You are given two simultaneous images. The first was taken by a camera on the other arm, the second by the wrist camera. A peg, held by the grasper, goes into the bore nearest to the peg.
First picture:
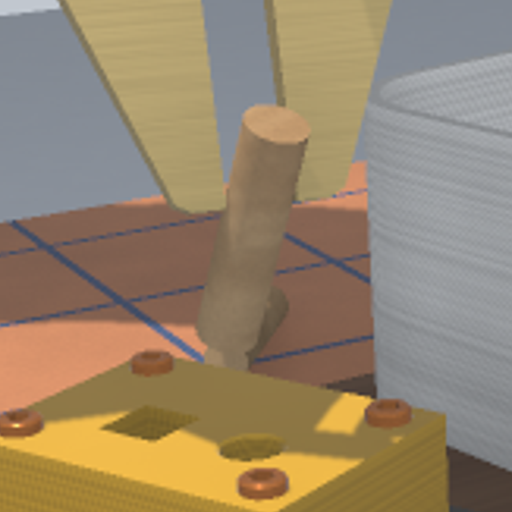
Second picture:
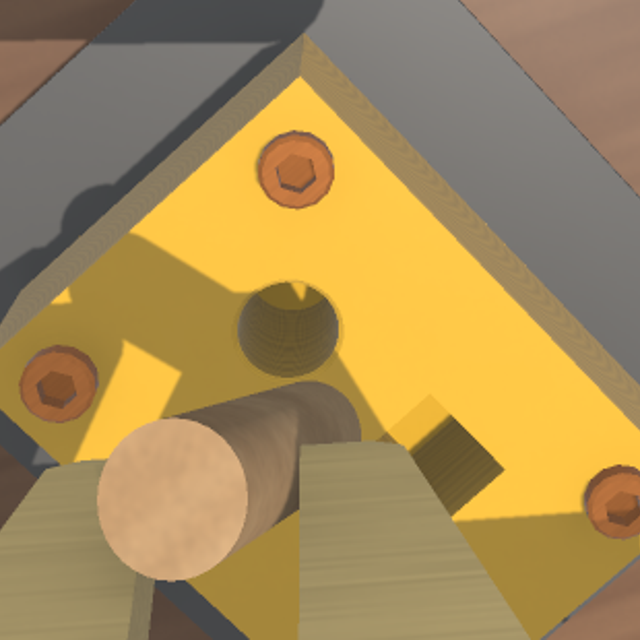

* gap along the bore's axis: 15 mm
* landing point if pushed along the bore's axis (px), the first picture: (235, 443)
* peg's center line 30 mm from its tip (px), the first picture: (273, 137)
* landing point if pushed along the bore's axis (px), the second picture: (310, 353)
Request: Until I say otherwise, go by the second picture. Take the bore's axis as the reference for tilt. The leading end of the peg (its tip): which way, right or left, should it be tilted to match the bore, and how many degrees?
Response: Left, 13°
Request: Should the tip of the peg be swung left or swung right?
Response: It should be swung left.
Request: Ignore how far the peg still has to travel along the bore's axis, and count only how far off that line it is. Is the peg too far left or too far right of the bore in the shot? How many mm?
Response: Right, 2 mm
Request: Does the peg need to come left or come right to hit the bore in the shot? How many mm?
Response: Left, 2 mm
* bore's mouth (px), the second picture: (288, 332)
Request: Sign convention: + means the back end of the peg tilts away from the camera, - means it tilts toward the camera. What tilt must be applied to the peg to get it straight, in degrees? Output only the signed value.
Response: +21
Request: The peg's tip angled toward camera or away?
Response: away
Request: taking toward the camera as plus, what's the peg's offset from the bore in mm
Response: -2 mm
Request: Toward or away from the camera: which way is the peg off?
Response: Away from the camera
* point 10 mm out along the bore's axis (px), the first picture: (246, 375)
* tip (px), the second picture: (308, 436)
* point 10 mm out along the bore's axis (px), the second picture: (284, 382)
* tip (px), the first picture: (226, 333)
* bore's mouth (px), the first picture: (251, 447)
